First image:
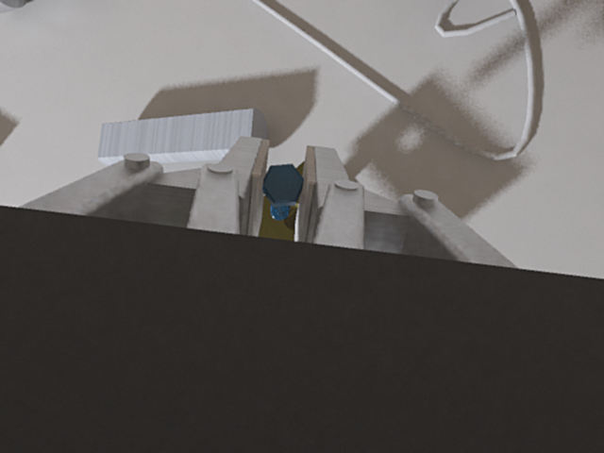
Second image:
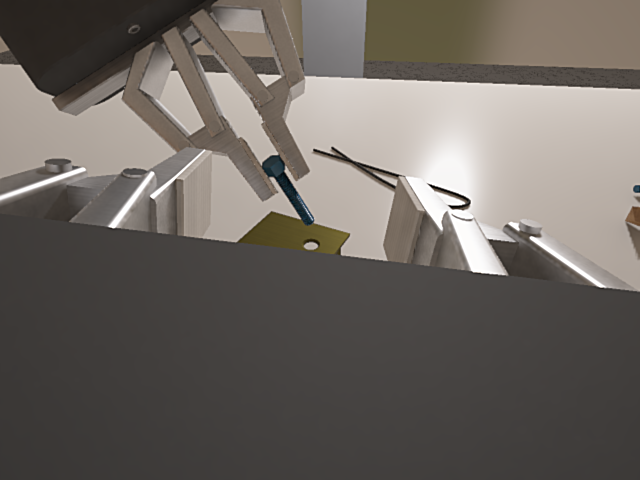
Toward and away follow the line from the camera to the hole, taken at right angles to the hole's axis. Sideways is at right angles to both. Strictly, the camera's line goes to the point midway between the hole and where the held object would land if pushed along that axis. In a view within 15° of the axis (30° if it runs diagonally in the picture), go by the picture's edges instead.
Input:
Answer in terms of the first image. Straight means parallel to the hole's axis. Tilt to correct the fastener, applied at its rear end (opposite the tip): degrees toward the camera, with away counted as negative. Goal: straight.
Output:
-24°
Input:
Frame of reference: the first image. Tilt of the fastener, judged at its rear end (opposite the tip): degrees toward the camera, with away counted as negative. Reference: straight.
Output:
24°
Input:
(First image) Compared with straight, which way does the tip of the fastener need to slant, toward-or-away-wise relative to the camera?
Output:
Toward the camera
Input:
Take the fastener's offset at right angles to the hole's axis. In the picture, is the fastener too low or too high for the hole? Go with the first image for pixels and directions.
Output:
It's too low in the picture.
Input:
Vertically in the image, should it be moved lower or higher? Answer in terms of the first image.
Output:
Higher
